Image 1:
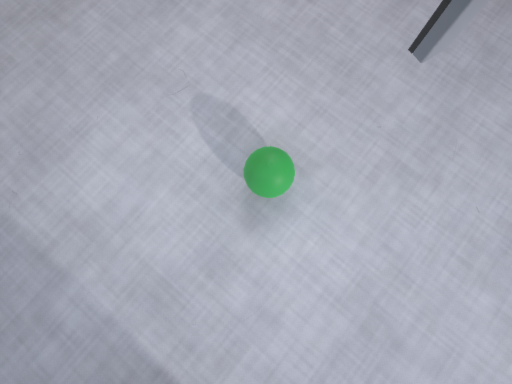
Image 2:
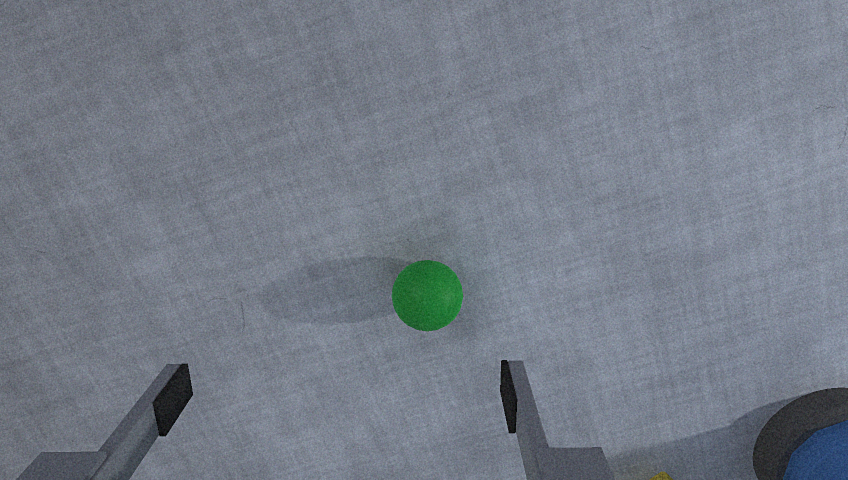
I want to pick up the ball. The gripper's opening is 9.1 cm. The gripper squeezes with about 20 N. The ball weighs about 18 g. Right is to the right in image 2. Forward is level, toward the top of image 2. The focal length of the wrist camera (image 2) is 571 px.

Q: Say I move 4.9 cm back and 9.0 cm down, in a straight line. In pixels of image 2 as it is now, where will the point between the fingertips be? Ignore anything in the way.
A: (374, 360)

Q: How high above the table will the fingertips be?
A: 6.4 cm

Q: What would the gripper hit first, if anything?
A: Nothing
